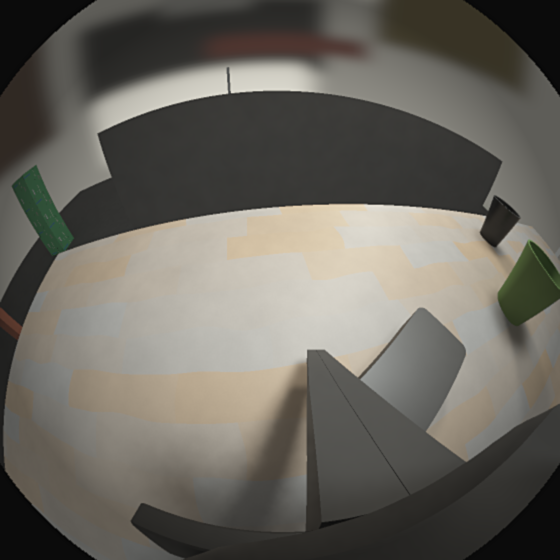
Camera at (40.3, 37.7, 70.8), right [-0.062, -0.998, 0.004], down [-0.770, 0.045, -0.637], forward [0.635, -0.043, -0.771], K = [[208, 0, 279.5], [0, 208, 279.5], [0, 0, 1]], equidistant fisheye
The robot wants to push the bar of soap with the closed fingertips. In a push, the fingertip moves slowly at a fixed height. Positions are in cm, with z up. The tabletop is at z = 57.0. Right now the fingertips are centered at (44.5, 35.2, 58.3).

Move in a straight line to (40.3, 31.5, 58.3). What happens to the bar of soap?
It slides, and turns counterclockwise by about 30° (seen from above).
